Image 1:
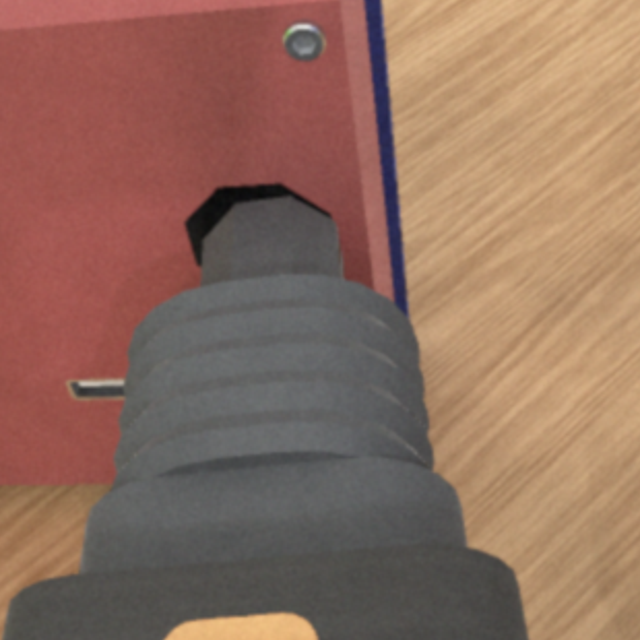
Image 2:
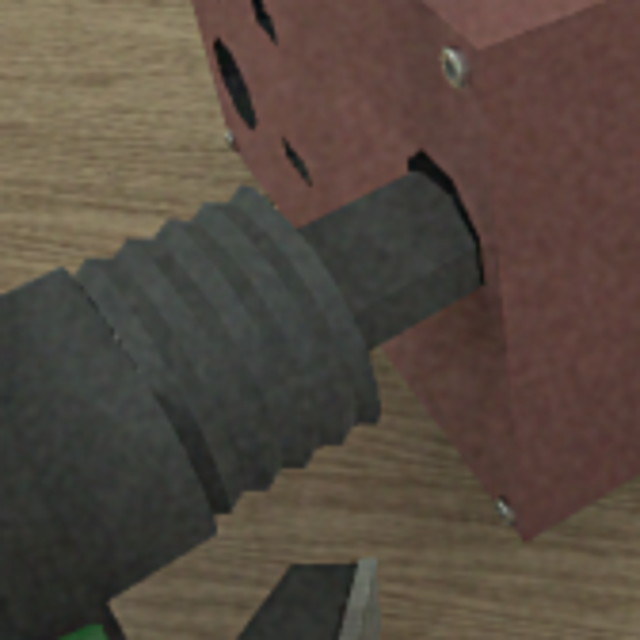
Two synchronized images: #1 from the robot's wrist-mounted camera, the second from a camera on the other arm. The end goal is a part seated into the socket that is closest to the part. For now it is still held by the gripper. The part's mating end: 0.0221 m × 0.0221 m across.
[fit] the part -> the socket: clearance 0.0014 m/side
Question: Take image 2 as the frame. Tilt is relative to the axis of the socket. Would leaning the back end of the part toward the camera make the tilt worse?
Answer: Yes
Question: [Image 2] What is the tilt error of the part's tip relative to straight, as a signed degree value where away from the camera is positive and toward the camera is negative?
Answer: +4°
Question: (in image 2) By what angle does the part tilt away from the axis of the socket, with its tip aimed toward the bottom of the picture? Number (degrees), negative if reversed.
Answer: -3
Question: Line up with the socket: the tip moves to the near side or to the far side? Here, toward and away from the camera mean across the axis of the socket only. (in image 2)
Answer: Far side
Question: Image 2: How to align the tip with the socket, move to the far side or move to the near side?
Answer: Far side
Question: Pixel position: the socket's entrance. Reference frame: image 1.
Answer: (261, 240)
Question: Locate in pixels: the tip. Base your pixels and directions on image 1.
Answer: (274, 246)
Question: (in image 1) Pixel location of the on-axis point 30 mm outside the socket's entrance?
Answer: (242, 380)
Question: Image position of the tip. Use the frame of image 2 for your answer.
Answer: (441, 232)
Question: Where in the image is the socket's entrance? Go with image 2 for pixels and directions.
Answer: (444, 220)
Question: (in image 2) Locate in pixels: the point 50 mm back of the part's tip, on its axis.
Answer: (161, 382)
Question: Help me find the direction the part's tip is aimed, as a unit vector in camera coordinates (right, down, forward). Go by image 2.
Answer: [0.78, -0.42, 0.47]
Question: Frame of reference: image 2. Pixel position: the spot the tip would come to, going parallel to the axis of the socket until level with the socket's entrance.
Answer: (451, 227)
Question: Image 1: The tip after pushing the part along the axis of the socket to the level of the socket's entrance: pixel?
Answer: (275, 239)
